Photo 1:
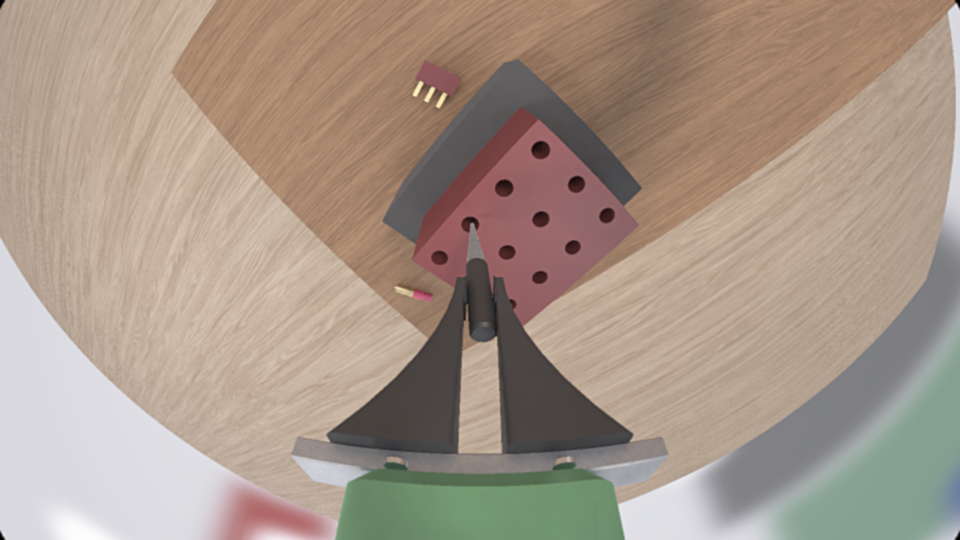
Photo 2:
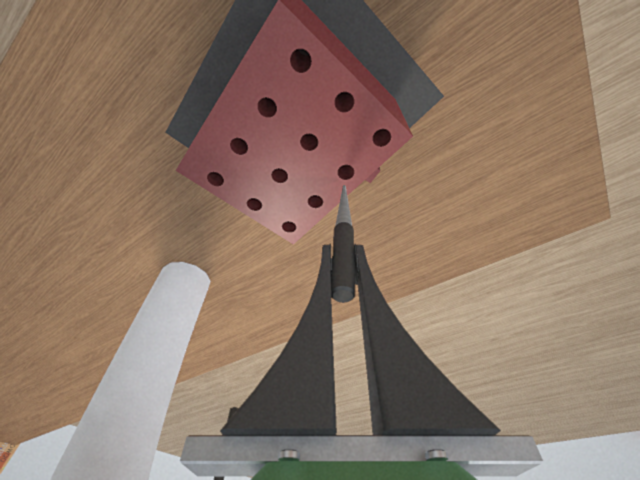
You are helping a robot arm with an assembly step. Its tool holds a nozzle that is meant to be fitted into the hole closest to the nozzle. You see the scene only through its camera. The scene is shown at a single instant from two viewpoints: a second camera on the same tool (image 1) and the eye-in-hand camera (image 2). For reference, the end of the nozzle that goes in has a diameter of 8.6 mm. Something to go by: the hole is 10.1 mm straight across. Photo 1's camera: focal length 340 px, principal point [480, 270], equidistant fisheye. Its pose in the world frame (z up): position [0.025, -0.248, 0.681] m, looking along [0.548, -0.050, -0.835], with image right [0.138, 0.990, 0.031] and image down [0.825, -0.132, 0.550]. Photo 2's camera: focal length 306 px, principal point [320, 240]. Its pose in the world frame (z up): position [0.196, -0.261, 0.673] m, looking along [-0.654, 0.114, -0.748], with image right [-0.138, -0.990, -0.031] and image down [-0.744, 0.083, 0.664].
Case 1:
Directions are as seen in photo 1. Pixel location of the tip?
[472, 224]

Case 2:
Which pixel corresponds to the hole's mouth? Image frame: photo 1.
[470, 224]

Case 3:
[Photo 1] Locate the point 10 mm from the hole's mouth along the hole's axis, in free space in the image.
[470, 232]

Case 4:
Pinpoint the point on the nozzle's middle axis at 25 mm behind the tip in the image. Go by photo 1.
[474, 248]

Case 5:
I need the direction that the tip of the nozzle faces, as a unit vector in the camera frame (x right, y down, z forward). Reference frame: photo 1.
[-0.07, -0.56, 0.82]

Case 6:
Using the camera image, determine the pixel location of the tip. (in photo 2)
[344, 186]

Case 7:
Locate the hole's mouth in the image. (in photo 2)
[345, 172]

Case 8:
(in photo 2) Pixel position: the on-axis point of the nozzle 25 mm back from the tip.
[343, 211]

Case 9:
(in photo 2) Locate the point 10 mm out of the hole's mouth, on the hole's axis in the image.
[346, 181]

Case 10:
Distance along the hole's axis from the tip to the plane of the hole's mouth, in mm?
9 mm

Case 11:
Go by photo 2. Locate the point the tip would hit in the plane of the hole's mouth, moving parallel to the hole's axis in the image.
[343, 178]

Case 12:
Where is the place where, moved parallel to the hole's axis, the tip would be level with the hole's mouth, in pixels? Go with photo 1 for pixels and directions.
[472, 217]

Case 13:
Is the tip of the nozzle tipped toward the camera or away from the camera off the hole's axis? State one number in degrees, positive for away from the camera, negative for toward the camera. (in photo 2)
1

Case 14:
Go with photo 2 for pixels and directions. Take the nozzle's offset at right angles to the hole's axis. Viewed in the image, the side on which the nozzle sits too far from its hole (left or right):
Left

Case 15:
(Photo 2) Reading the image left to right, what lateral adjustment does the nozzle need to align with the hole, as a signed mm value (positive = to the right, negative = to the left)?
+2 mm

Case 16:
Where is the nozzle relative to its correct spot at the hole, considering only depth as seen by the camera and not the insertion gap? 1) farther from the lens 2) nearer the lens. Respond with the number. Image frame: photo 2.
1

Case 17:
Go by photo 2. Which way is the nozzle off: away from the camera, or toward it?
away

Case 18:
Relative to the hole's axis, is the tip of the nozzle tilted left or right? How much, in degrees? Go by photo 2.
2 deg right

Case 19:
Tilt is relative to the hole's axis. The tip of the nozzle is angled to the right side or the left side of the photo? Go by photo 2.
It is angled to the right side.

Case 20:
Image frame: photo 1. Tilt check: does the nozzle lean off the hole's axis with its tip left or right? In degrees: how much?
2 deg left
